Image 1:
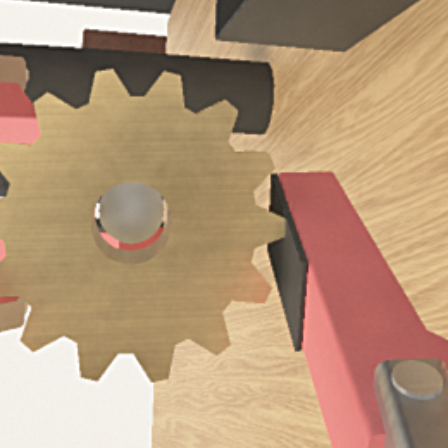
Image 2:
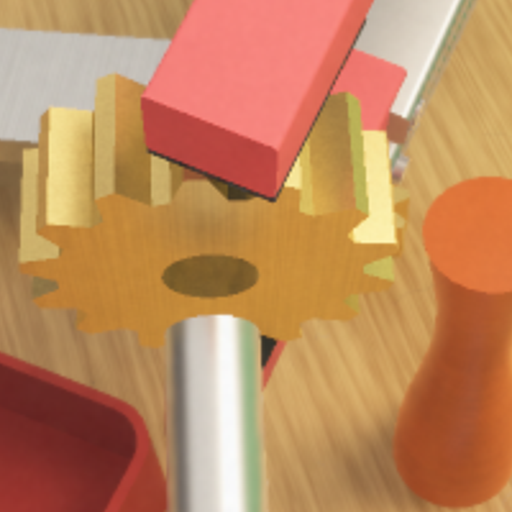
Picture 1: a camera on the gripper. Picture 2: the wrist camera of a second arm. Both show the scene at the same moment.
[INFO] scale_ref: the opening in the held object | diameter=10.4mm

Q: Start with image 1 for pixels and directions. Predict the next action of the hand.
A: It's lined up and straight, so guide it straight on.
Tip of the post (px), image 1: (131, 210)
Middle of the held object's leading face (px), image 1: (131, 214)
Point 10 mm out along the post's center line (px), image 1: (131, 216)
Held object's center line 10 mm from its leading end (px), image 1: (131, 220)
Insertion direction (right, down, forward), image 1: [-0.08, 0.11, 0.99]
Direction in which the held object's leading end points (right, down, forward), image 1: [-0.08, 0.11, 0.99]
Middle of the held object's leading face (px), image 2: (210, 277)
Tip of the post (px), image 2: (212, 335)
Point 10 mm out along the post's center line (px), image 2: (209, 249)
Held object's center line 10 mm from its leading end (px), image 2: (208, 195)
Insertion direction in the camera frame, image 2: [0.04, 0.92, -0.38]
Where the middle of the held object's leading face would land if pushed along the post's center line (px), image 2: (212, 335)
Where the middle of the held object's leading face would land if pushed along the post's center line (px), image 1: (131, 210)
